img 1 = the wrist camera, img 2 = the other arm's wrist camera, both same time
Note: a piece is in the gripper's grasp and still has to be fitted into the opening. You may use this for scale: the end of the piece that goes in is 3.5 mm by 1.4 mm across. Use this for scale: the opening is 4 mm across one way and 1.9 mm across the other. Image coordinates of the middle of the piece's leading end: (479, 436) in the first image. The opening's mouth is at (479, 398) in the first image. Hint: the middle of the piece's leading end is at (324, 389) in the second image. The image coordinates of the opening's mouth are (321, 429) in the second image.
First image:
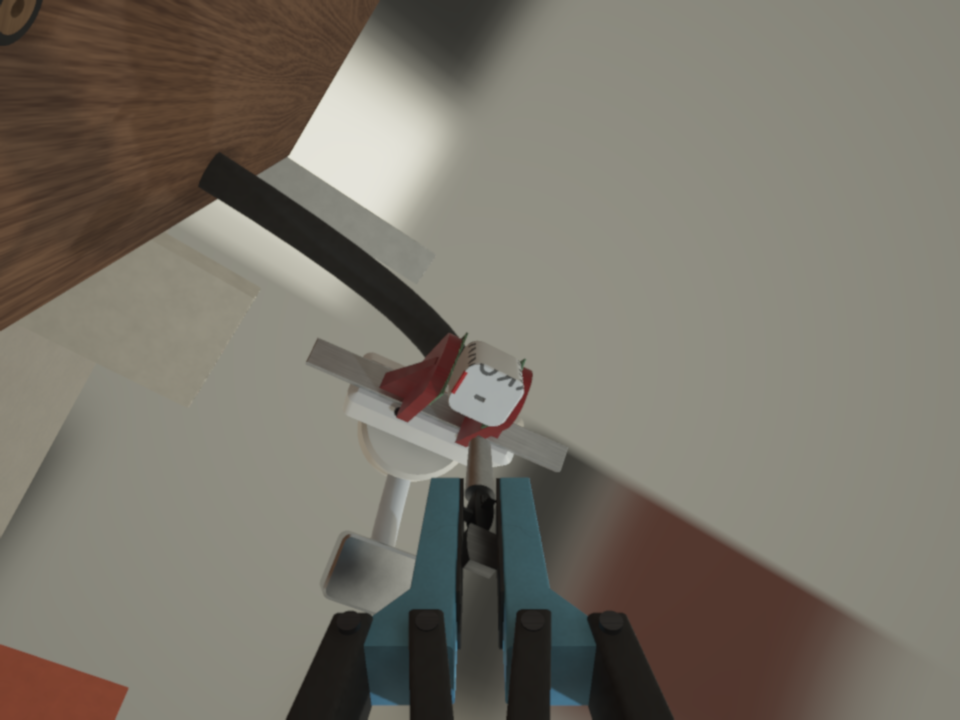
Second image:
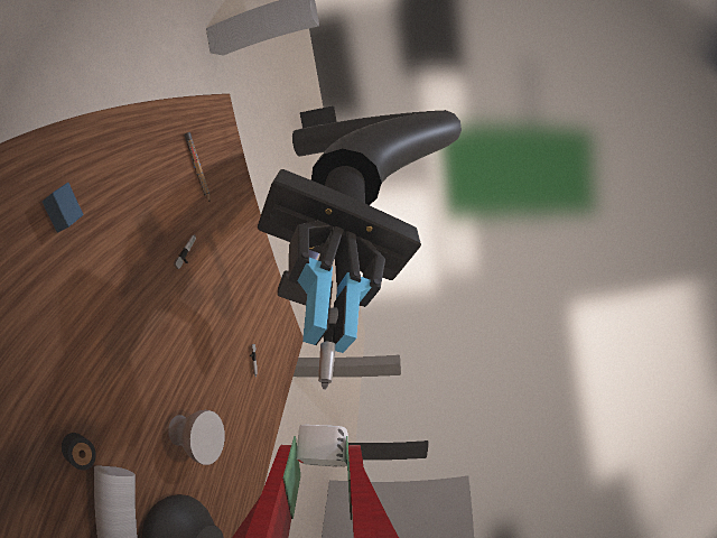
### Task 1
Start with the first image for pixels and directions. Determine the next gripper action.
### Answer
It's lined up and straight, so push it straight in.
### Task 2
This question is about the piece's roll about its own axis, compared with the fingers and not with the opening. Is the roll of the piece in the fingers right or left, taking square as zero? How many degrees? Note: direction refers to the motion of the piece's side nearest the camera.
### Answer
Right, 29°
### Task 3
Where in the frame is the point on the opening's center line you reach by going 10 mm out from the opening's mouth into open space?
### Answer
(479, 415)
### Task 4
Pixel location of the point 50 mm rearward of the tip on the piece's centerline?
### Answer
(479, 562)
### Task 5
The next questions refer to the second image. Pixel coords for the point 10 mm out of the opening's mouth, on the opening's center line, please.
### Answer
(322, 410)
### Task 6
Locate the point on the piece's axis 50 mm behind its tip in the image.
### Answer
(331, 312)
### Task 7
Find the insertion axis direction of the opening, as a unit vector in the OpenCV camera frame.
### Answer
[-0.02, 0.67, -0.74]
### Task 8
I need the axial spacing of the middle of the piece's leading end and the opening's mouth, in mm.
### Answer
22 mm
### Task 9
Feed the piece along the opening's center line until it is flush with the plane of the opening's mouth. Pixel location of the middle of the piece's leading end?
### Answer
(321, 429)
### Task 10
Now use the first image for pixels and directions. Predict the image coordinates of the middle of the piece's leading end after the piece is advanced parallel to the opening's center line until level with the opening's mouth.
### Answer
(479, 398)
